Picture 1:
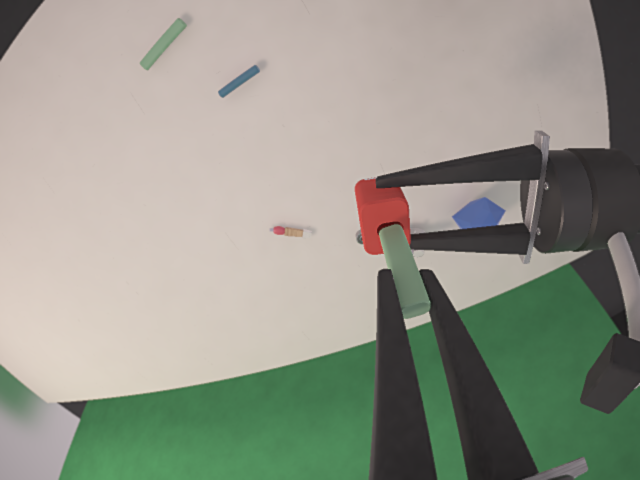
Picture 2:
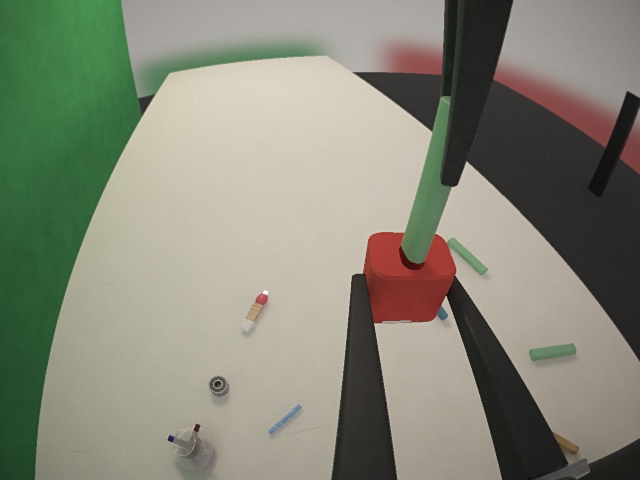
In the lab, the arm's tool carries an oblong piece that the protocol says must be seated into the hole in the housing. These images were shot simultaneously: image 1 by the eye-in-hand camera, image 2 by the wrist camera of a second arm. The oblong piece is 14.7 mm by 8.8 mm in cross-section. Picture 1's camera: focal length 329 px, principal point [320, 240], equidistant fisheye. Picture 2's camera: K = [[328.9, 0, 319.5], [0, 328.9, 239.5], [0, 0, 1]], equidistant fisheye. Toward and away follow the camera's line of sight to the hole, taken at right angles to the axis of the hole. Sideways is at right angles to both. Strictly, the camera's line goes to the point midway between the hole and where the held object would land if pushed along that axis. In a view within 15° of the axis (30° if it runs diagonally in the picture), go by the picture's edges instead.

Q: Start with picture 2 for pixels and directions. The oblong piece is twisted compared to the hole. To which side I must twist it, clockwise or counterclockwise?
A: Clockwise
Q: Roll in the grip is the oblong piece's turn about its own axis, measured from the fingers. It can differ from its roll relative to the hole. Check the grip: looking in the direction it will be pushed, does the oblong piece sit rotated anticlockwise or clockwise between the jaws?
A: It sits rotated anticlockwise between the jaws.
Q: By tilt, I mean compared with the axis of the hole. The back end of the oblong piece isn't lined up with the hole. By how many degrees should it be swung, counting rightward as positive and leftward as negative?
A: -3°
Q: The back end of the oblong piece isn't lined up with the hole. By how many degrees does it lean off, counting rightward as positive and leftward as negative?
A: +3°
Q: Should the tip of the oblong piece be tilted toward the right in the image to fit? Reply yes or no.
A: yes
